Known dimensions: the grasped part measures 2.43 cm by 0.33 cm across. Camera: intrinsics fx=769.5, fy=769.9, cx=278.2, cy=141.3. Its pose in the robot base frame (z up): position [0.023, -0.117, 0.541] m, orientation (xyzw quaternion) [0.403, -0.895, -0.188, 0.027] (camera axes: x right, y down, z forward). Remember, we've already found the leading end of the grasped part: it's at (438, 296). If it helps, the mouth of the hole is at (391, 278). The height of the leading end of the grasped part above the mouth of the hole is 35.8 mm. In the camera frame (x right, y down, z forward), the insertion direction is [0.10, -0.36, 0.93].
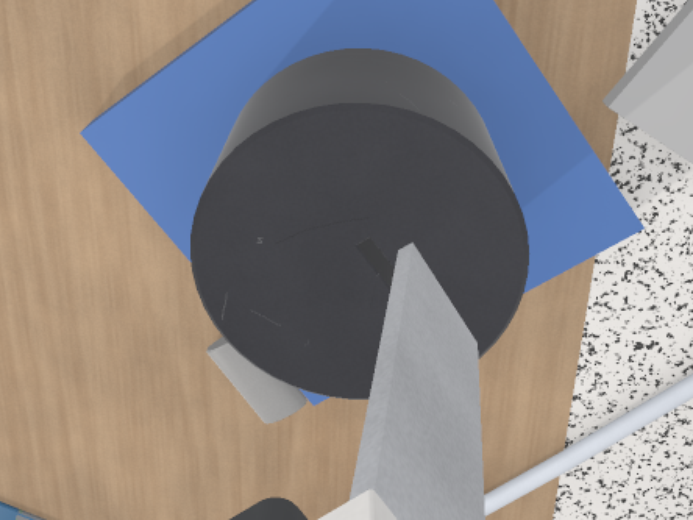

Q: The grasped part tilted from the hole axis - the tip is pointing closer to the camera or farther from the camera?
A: Farther
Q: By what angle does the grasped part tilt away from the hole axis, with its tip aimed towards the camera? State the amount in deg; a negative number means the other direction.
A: -7
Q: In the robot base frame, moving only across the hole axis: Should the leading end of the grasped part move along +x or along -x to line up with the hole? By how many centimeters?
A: 0.86 cm -x
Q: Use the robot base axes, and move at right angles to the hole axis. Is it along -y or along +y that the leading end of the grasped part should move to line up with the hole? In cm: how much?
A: 1.73 cm +y
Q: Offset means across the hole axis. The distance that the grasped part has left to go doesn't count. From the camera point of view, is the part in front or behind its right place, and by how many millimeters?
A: In front, 16.8 mm
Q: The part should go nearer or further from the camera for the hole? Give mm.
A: Further, 16.8 mm.
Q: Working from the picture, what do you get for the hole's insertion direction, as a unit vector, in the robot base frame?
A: [0.00, 0.00, -1.00]
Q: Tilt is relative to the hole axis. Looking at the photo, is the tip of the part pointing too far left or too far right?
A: It's pointing too far right.
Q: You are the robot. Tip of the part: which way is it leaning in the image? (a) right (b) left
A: a
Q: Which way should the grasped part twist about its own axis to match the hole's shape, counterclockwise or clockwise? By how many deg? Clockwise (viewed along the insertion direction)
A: 2° counterclockwise
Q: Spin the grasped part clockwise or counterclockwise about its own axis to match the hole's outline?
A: Counterclockwise
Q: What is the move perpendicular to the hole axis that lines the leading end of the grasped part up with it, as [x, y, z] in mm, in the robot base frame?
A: [-8.6, 17.3, 0.0]
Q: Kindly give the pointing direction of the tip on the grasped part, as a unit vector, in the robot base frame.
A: [-0.16, -0.02, -0.99]
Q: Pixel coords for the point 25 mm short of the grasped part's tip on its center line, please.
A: (434, 362)
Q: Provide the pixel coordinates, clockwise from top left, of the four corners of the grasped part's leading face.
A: (398, 249), (412, 242), (477, 342), (462, 349)
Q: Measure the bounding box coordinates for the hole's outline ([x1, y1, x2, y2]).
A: [357, 238, 426, 317]
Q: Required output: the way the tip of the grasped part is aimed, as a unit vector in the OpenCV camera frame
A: [0.22, -0.25, 0.94]
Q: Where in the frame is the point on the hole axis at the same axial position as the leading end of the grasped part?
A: (397, 369)
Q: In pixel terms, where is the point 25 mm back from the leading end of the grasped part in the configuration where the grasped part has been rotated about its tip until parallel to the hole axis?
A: (451, 377)
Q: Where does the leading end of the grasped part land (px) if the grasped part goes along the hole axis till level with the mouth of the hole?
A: (425, 215)
